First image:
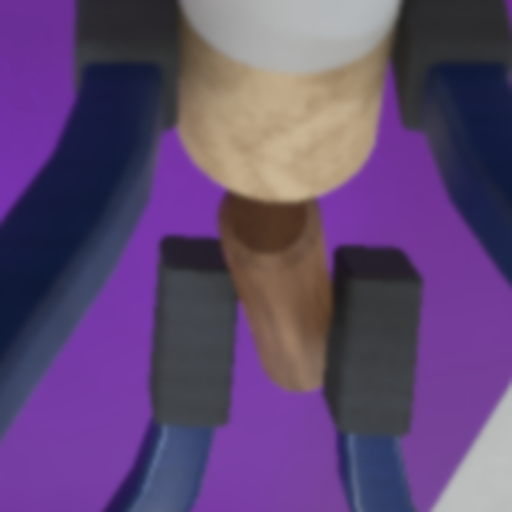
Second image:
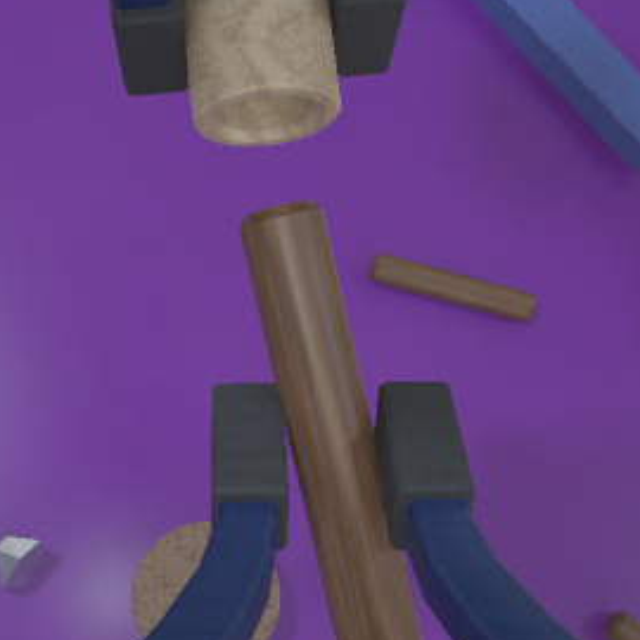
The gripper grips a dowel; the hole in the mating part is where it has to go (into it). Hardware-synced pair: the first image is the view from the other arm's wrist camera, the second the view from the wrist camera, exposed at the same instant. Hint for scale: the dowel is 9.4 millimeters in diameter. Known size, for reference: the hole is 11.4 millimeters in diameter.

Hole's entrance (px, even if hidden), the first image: [275, 117]
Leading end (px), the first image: [268, 215]
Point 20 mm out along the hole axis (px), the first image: [262, 245]
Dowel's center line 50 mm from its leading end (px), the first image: [298, 349]
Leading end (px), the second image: [277, 207]
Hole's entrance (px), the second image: [267, 119]
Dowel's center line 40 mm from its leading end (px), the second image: [360, 559]
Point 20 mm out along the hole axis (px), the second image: [286, 289]
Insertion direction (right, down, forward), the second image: [-0.10, -0.97, 0.21]
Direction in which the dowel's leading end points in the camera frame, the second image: [-0.23, -0.97, -0.05]
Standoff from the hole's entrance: 11.3 mm
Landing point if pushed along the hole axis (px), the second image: [266, 111]
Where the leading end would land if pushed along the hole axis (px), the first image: [275, 140]

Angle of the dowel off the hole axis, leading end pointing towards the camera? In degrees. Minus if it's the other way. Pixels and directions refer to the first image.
+16

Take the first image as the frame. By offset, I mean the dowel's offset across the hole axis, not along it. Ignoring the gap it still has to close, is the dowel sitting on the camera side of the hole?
Yes

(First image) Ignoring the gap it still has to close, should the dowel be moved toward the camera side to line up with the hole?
No

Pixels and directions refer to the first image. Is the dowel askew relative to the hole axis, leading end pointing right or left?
Left

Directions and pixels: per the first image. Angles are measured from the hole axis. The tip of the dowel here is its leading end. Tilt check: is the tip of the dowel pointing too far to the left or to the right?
left

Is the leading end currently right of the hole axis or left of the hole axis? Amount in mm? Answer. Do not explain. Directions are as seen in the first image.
Right, 0.2 mm

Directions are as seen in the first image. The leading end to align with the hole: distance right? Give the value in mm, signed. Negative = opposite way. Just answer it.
-0.2

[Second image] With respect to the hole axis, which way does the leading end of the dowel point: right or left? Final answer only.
Left

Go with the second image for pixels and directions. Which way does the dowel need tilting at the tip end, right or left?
Right
